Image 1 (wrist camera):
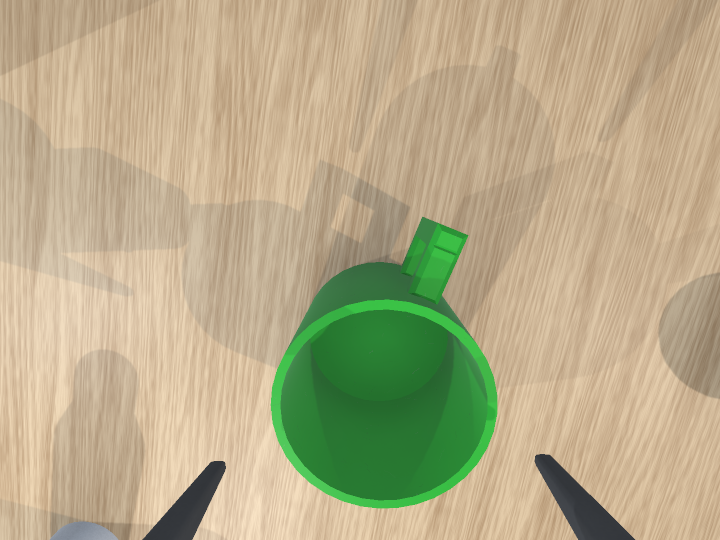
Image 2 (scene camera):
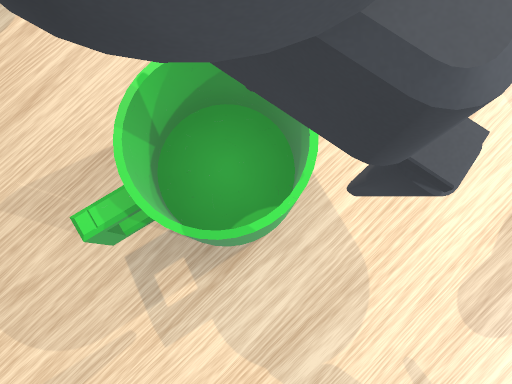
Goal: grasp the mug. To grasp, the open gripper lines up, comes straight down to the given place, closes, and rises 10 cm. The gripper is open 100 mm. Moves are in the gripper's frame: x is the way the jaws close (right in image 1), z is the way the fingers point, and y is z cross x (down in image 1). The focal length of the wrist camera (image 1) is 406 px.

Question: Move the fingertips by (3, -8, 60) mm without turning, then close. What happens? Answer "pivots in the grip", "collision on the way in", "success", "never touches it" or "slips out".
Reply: success

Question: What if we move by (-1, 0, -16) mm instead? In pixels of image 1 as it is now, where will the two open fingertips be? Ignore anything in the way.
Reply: (201, 503) and (553, 497)

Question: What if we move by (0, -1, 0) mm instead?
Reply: (225, 463) and (534, 456)

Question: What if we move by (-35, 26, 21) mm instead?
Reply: (162, 491) and (417, 486)

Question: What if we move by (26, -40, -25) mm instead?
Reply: (278, 386) and (691, 375)

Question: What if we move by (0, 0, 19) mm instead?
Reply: (243, 431) and (513, 425)

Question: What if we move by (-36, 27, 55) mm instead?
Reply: (197, 443) and (408, 438)

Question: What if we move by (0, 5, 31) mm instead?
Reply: (253, 426) and (502, 420)
